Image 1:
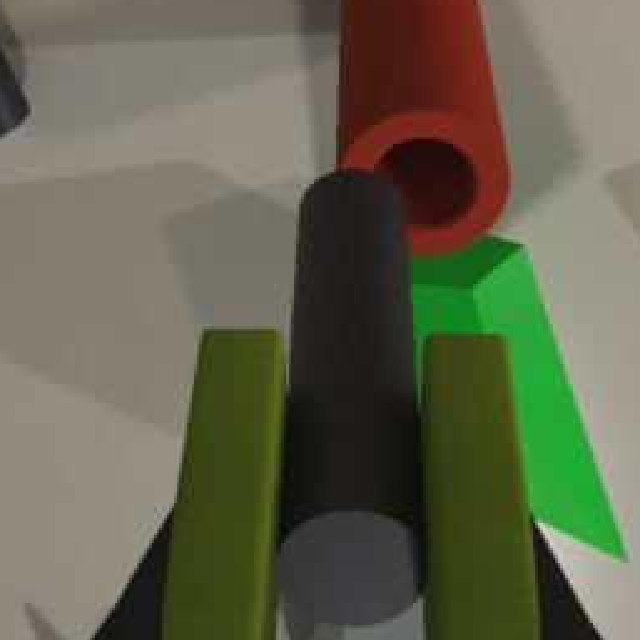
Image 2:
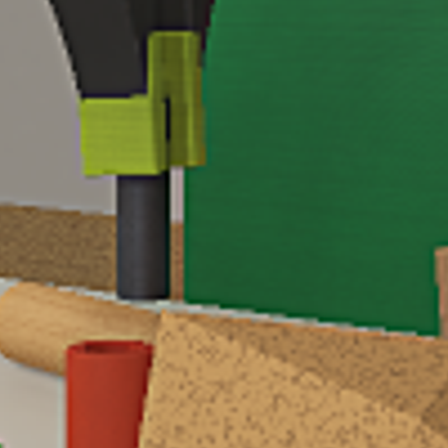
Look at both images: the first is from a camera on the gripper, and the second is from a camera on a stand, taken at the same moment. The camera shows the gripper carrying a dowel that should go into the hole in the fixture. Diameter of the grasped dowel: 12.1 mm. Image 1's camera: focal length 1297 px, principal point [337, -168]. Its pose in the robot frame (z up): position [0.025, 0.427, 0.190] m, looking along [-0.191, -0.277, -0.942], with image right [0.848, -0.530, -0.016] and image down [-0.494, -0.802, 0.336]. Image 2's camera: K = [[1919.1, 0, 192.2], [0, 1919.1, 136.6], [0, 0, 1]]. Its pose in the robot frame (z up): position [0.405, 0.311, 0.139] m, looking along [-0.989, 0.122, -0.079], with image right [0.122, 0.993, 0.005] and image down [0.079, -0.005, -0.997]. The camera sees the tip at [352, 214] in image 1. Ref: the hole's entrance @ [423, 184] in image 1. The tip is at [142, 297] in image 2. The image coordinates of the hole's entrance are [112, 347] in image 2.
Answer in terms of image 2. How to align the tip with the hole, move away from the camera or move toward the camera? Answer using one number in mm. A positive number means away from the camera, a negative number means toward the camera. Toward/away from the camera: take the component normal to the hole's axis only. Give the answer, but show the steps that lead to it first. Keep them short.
Image 2: tip at [142, 297], hole at [112, 347]
Image 1: tip at [352, 214], hole at [423, 184]
Let g be the gap along the axis, d the offset away from image 2's camera, and s the offset to the right in image 2
s ≈ 6.6 mm
In image 2 it looks 11.3 mm out along the axis: 0.98 g + 0.19 d = 11.3
In image 1 it looks -8.0 mm across the axis (right is positive): -0.93 d - 0.37 s = -8.0
Solving: g = 10.4 mm, d = 6.0 mm
=> -6.0
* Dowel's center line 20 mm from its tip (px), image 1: [352, 341]
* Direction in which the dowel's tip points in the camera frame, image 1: [0.01, -0.33, 0.94]
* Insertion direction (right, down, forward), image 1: [0.02, -0.34, 0.94]
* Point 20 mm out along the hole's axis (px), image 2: [113, 258]
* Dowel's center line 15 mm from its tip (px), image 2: [142, 231]
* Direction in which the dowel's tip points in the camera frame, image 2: [-0.01, 1.00, 0.08]
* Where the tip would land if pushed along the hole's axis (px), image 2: [142, 342]
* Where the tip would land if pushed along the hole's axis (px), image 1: [353, 161]
